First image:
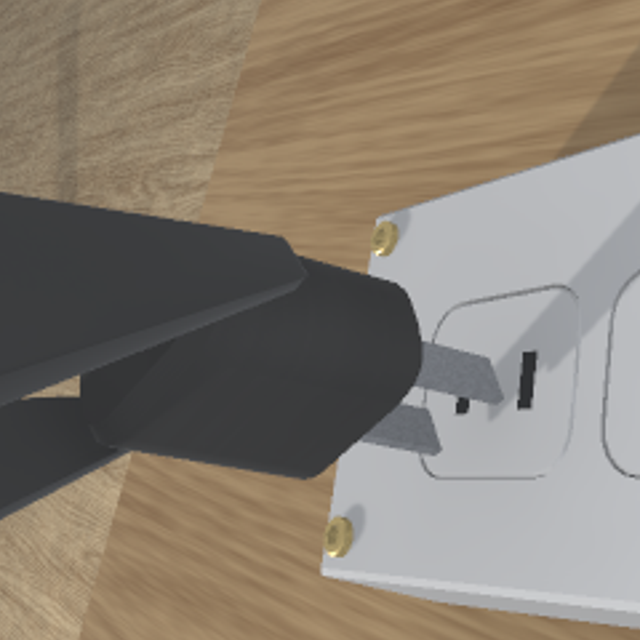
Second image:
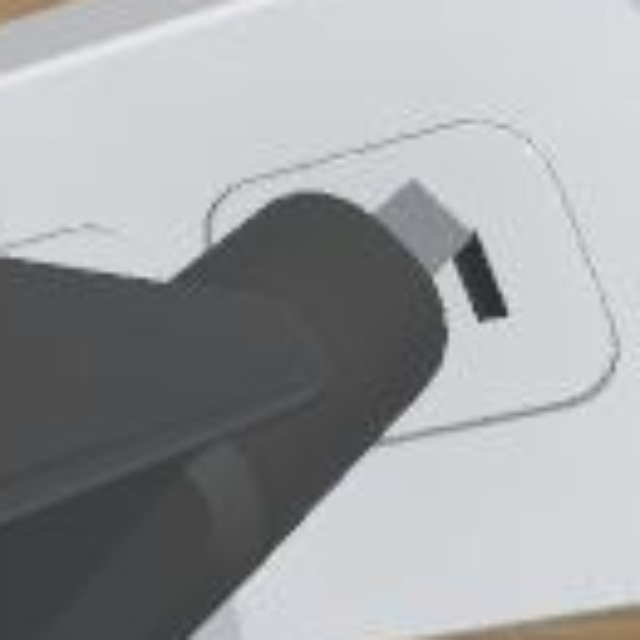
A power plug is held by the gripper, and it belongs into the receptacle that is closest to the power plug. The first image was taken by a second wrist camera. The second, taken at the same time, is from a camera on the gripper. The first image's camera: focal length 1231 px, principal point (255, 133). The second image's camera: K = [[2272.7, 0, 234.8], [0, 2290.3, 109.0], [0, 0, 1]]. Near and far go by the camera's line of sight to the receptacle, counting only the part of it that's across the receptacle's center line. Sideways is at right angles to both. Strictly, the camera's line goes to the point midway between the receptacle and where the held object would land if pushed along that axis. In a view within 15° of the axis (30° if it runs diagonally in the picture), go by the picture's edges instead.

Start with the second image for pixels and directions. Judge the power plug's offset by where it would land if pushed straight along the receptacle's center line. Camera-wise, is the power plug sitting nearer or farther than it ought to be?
nearer
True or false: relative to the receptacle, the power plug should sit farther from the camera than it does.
True
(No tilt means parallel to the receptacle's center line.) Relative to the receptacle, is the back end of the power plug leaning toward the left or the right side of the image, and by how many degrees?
Toward the left side, 7 degrees
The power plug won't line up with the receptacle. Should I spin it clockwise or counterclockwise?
Spin it 30° clockwise.
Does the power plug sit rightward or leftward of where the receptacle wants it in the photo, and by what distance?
Leftward, 2 mm
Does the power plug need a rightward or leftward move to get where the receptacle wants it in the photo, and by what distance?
Rightward, 2 mm
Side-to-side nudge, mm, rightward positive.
2 mm
